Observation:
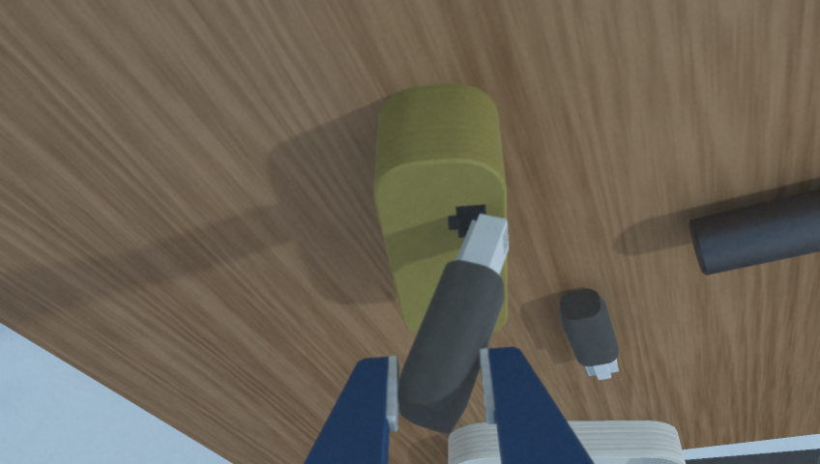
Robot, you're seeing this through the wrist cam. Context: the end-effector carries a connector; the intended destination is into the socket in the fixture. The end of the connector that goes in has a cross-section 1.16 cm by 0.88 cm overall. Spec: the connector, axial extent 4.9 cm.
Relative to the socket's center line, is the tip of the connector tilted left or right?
Right
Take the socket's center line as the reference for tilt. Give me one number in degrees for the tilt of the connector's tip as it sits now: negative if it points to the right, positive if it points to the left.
-21°
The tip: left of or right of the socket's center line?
Right
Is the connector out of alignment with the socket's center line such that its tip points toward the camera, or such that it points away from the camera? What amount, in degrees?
2° toward
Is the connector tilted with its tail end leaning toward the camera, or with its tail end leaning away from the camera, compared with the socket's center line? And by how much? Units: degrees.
2° away
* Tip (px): (494, 230)
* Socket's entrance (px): (471, 221)
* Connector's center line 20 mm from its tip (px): (468, 298)
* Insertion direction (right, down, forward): [0.01, -0.78, 0.62]
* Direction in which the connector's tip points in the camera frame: [0.36, -0.78, 0.52]
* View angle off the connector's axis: 56°
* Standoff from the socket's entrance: 3.3 mm
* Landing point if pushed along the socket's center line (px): (494, 220)
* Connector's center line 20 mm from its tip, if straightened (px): (501, 300)
